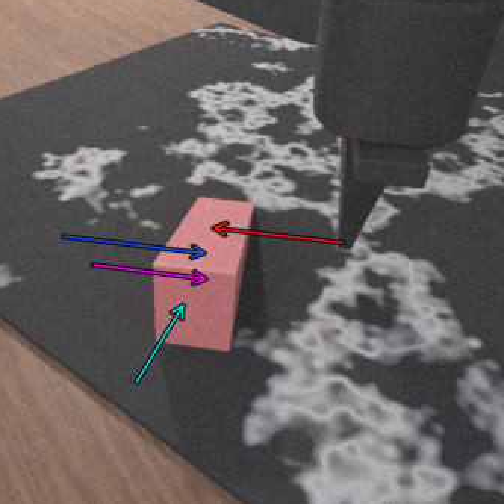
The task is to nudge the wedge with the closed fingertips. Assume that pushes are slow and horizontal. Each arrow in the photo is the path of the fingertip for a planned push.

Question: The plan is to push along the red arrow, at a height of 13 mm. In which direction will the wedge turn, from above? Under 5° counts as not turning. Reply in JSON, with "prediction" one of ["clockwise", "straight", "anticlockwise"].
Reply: {"prediction": "anticlockwise"}

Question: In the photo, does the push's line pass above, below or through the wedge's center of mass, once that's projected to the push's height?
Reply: Above it

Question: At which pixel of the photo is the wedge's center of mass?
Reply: (208, 261)

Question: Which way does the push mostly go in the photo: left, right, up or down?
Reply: left

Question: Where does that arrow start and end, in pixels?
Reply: From (343, 242) to (214, 227)
